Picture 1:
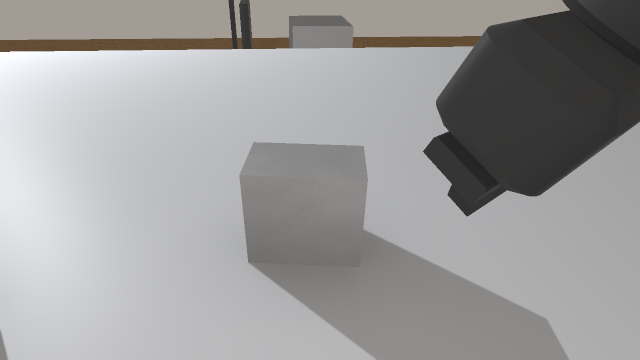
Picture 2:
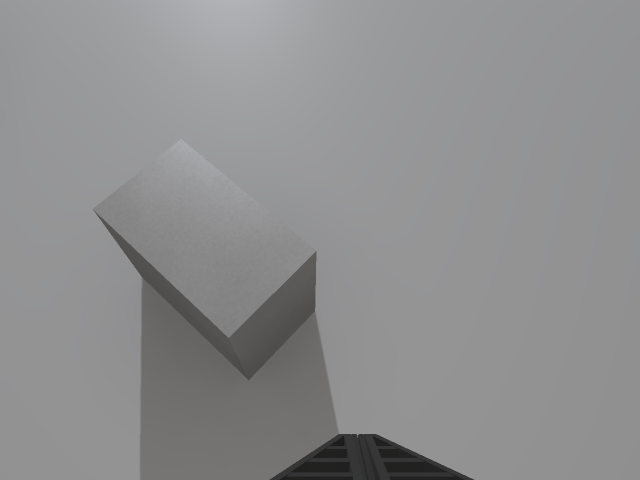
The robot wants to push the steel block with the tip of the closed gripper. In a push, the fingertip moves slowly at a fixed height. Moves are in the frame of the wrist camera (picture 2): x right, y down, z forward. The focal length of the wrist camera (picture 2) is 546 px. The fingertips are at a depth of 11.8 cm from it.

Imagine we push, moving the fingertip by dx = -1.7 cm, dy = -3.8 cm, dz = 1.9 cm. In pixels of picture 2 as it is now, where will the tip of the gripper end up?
(283, 275)

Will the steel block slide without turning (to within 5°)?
No
